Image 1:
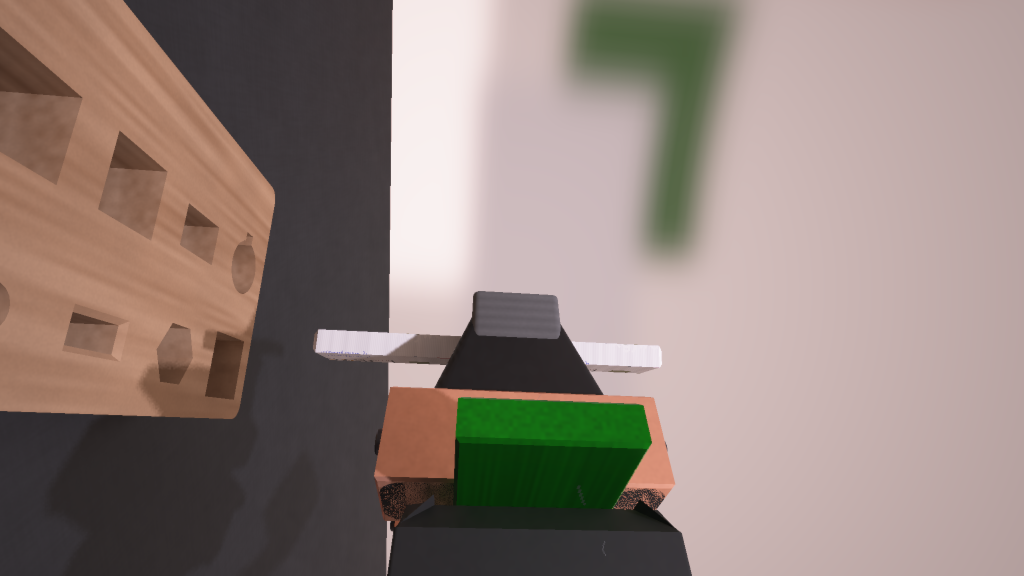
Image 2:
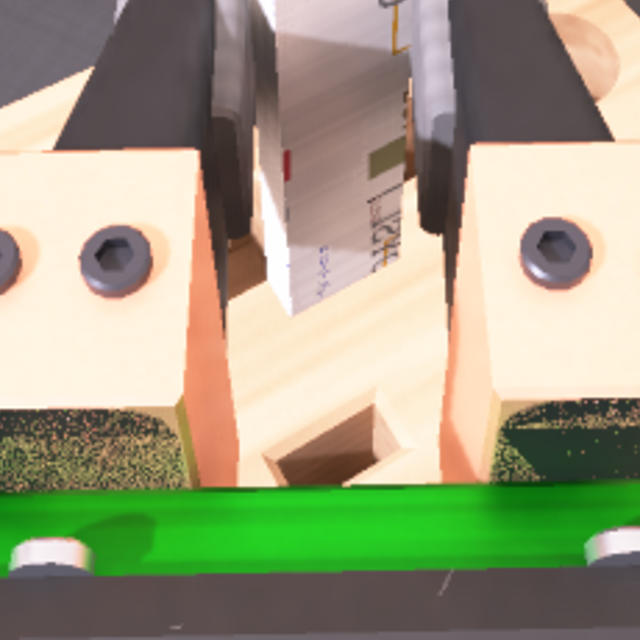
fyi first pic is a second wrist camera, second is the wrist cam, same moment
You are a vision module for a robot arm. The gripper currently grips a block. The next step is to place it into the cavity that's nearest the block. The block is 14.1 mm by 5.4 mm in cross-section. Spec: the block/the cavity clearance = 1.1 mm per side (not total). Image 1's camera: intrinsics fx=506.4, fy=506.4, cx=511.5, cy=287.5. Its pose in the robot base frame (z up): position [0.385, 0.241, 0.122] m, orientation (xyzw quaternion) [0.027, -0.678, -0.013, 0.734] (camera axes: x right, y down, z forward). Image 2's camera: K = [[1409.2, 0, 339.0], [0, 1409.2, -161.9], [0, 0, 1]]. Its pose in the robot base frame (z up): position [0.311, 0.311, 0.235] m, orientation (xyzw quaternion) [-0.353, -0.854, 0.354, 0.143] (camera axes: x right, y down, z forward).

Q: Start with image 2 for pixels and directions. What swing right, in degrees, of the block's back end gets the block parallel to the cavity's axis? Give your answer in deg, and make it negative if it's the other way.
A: 0

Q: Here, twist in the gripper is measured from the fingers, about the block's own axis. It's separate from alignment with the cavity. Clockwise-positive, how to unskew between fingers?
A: +29°

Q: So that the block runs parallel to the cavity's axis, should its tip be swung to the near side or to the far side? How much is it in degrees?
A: 0 deg

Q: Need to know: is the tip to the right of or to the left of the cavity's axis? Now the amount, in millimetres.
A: Left, 0.2 mm
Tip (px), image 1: (320, 345)
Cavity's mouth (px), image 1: (99, 334)
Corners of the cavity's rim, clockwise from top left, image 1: (78, 311), (124, 325), (117, 355), (69, 345)
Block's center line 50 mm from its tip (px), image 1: (522, 354)
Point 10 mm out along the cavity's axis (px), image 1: (143, 336)
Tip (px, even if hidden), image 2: (334, 273)
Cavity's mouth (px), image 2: (338, 450)
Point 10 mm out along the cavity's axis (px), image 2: (338, 421)
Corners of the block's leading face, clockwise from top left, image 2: (280, 286), (371, 237), (387, 260), (294, 311)
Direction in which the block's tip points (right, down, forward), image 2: [0.00, 0.71, 0.71]
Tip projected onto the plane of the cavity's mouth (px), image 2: (337, 452)
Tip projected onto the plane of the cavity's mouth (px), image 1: (98, 334)

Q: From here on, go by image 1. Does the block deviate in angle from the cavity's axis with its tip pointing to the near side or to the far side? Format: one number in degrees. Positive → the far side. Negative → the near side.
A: 0
